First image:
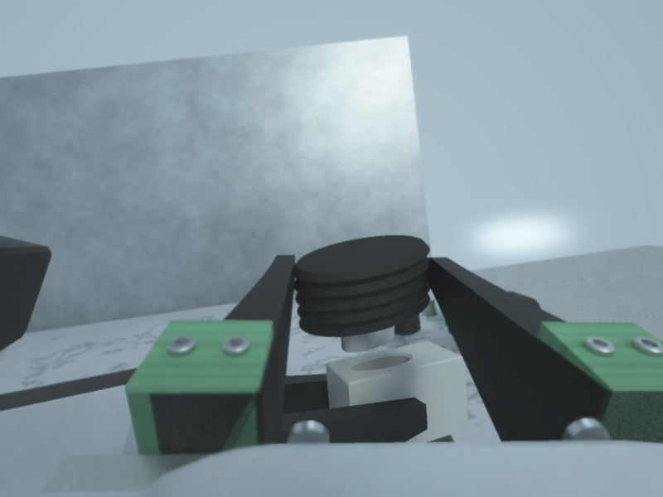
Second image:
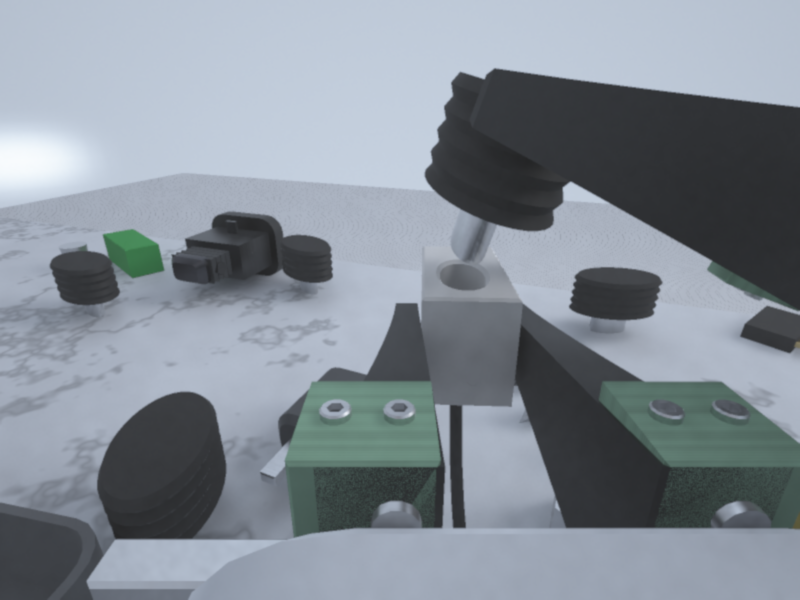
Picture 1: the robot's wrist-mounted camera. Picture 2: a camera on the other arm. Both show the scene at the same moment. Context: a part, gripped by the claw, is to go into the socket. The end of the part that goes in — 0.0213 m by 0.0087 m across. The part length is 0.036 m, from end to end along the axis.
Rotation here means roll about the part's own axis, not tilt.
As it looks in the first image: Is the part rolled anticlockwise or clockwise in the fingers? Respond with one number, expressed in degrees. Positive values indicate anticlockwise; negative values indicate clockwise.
19
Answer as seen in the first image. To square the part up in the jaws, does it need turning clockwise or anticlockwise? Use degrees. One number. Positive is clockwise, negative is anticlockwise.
19
